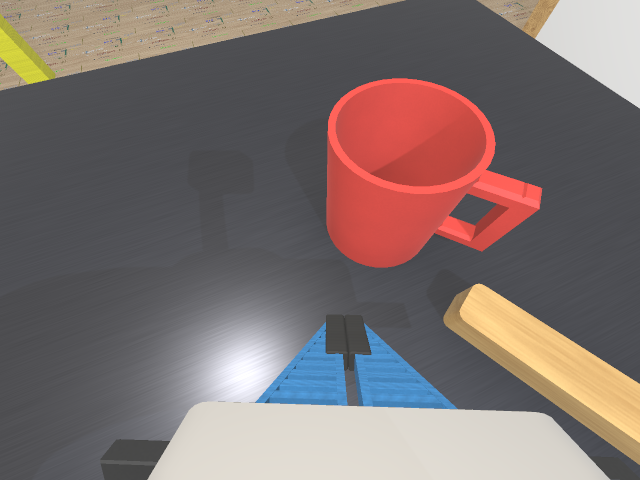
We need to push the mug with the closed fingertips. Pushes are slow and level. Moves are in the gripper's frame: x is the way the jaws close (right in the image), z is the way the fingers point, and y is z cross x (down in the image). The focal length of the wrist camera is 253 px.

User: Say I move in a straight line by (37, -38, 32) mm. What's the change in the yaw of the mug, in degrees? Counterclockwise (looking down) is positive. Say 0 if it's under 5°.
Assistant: 11

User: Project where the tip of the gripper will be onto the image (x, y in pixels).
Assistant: (402, 239)

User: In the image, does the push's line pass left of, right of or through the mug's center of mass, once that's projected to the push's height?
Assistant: Right of it
